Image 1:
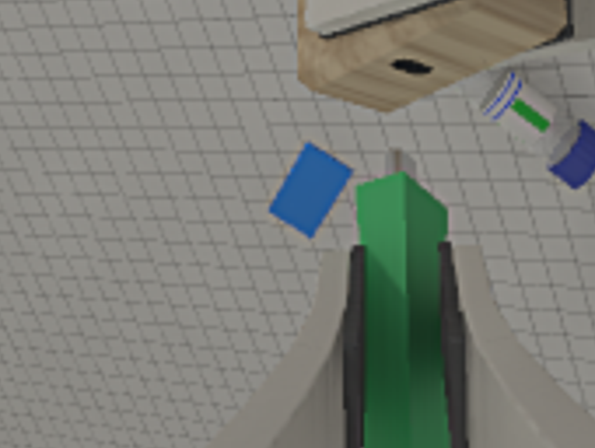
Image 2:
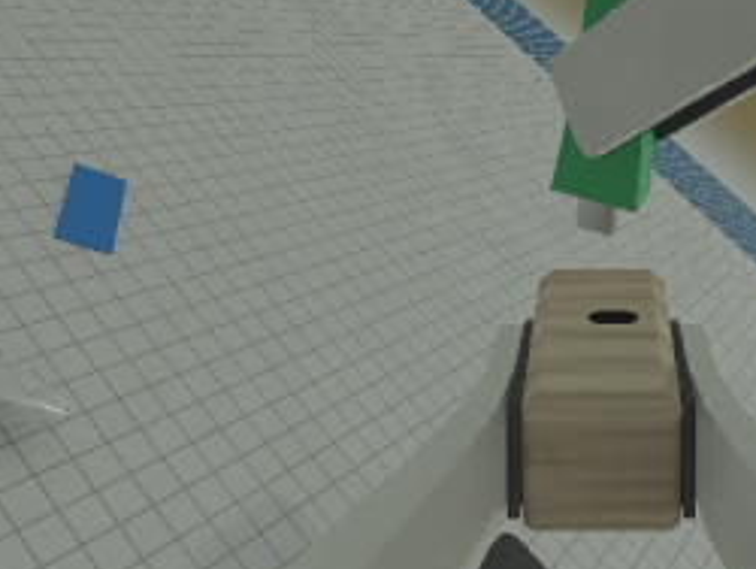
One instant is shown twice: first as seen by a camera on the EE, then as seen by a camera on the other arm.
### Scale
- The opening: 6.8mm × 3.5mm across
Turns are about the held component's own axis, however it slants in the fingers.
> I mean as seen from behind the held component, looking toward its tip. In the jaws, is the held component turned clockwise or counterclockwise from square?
counterclockwise
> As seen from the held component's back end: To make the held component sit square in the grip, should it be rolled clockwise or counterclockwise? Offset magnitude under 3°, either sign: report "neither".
clockwise
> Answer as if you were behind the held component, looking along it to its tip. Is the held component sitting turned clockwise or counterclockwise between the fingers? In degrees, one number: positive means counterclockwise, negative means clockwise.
28.2
